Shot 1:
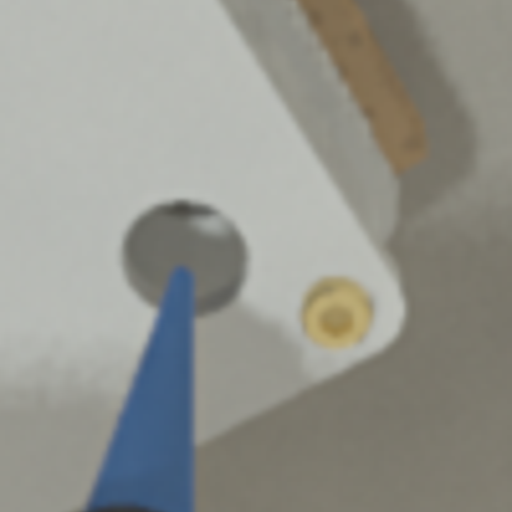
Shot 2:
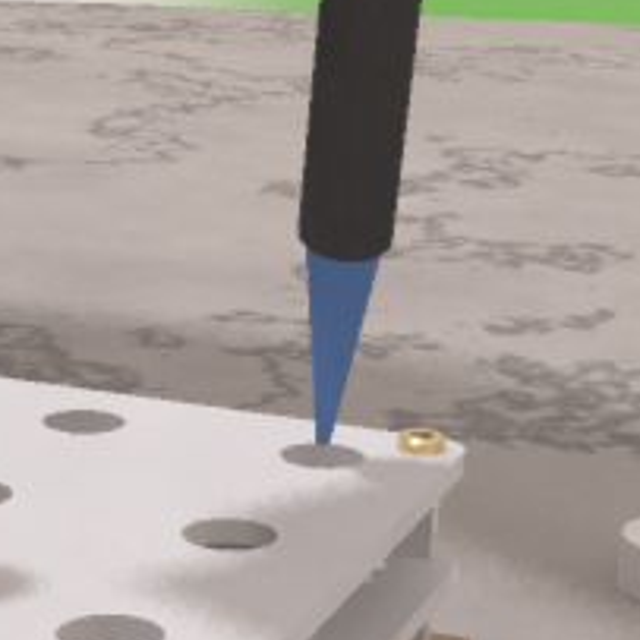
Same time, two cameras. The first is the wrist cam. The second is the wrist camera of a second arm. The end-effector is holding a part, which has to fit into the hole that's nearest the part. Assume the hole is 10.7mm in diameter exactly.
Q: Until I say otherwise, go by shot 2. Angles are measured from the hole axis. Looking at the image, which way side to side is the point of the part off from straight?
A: Left

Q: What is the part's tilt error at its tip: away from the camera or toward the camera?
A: The tip is off by 14° away from the camera.
